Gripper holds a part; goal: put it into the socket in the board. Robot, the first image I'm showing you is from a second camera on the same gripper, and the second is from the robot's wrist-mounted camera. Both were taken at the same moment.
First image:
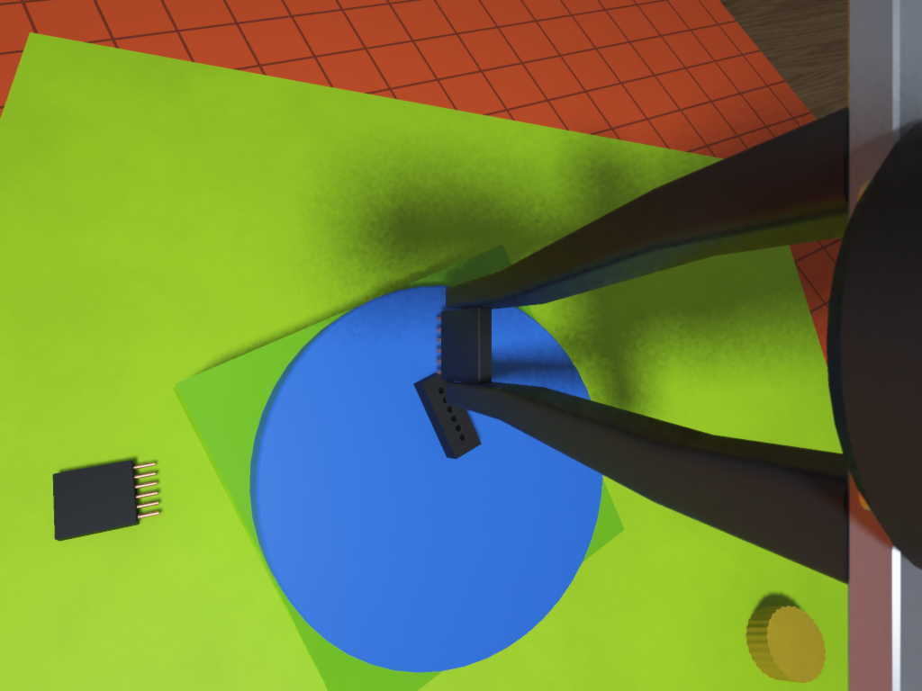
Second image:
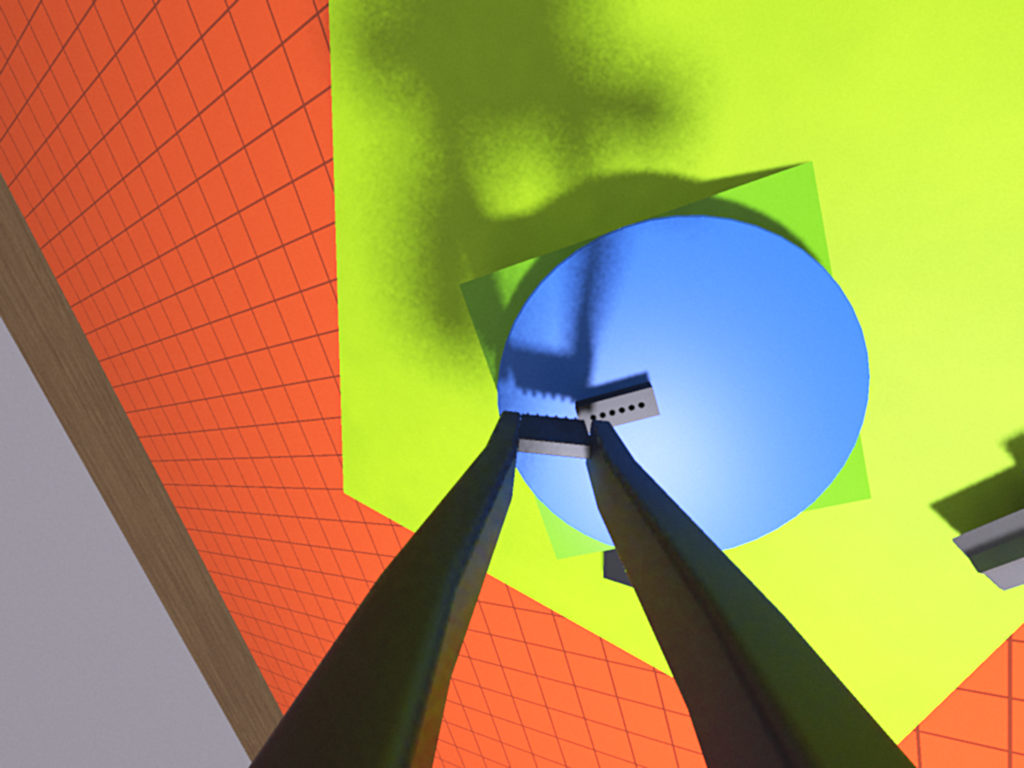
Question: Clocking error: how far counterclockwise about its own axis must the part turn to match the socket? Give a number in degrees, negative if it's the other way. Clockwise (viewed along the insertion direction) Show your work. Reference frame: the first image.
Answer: Across its tip, its midline runs from (437, 317) to (437, 373)
Matched to the socket, that would run from (427, 319) to (447, 370)
So it's rolled about 24° clockwise
Answer: 24

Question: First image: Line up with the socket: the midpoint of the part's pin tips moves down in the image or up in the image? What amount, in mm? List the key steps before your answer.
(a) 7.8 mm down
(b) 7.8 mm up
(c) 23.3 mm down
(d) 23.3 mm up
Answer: Tip at (437, 345), socket at (452, 414)
Gap along the axis ≈ 1.1 mm
Pushed straight in, it lands at (436, 345)
Its miss has a component of 69.5 px up in the image
Scale that way ≈ 2.98 px/mm
Offset = 69.5 / 2.98 = 23.3 mm
Answer: c

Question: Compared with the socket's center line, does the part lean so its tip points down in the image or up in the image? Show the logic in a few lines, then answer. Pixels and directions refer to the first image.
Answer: Tip at (437, 345)
30 mm back along its center line: (484, 345)
If it were straight, that would be at (479, 335)
The difference has a component of 10.3 px down in the image
At about 3.43 px/mm, that's 10.3 / 3.43 = 3.0 mm
Its rear end leans asin(3.0 / 30) = 6° that way, so its tip points up in the image
Answer: up

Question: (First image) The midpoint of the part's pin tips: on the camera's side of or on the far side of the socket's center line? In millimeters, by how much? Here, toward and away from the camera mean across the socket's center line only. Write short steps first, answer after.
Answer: The first image: tip at (437, 345), socket at (452, 414)
The second image: tip at (551, 416), socket at (617, 411)
Let g be the gap along the axis, d the offset away from the first image's camera, and s the offset downward in the first image
s ≈ -23.3 mm
In the first image it looks -5.1 mm out along the axis: 0.43 g + 0.9 d + 0.12 s = -5.1
In the second image it looks -2.5 mm out along the axis: 0.34 g - 0.91 d + 0.24 s = -2.5
Solving: g = 1.0 mm, d = -3.0 mm
Answer: 3.0 mm to the camera's side

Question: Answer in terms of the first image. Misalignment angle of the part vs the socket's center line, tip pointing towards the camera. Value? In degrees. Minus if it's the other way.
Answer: 2

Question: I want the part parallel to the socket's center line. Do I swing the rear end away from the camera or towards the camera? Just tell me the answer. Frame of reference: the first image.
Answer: towards
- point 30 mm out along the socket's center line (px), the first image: (496, 414)
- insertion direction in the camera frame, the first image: [-0.44, 0.10, 0.89]
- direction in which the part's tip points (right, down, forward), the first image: [-0.48, 0.00, 0.88]
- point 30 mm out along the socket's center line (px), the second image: (624, 445)
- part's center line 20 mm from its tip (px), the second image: (553, 435)
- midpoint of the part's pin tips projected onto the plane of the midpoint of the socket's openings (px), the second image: (551, 415)

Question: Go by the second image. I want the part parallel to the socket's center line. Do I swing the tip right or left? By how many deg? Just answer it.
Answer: 6° right

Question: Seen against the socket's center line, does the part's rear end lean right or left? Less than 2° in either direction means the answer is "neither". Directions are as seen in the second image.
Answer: right

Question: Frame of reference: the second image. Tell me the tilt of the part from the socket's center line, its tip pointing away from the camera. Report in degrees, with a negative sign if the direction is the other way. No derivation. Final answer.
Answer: 2
